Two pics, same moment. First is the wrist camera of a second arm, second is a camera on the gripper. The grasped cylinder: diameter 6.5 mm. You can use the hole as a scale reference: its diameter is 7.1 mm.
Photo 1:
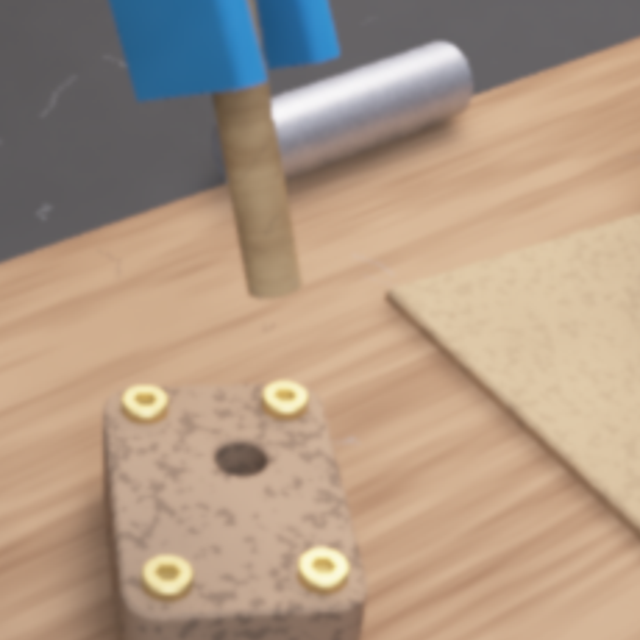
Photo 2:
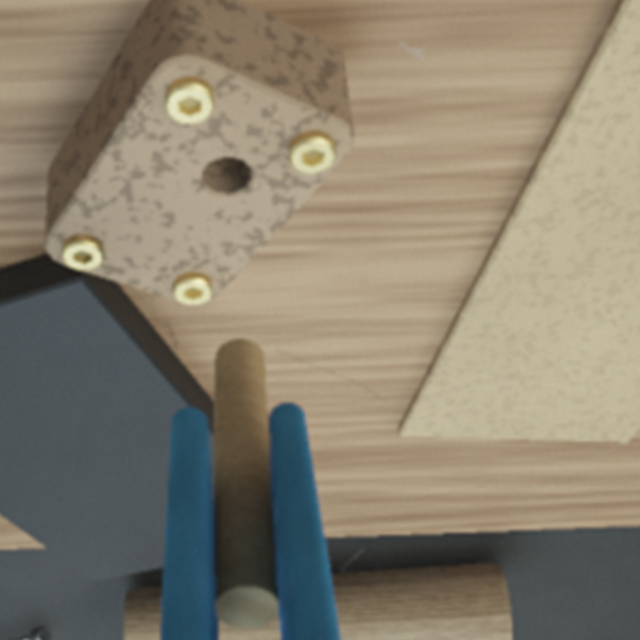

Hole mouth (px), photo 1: [241, 457]
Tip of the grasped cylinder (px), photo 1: [275, 288]
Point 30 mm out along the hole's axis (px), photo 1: [256, 265]
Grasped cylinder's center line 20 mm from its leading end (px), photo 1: [246, 124]
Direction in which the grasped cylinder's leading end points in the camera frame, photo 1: [0.15, 0.87, 0.46]
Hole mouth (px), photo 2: [227, 177]
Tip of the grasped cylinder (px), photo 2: [239, 359]
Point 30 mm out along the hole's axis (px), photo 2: [236, 355]
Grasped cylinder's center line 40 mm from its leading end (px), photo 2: [245, 589]
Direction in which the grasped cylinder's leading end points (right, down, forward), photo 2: [0.00, -0.68, 0.73]
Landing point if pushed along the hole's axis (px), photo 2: [230, 193]
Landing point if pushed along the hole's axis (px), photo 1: [259, 469]

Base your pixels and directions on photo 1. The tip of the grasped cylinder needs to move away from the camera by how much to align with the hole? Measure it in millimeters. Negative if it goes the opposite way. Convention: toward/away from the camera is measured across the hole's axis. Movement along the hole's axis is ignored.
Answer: +2.1

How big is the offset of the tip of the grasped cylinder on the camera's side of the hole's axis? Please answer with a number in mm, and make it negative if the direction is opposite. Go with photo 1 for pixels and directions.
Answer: +2.1

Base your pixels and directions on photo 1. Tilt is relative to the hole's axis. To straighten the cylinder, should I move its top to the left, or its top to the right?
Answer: Top to the right

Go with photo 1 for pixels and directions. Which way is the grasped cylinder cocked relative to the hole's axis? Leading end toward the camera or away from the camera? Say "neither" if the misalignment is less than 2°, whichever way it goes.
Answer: Toward

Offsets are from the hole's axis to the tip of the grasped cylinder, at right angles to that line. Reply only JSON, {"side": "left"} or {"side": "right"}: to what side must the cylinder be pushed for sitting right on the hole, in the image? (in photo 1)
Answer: {"side": "left"}
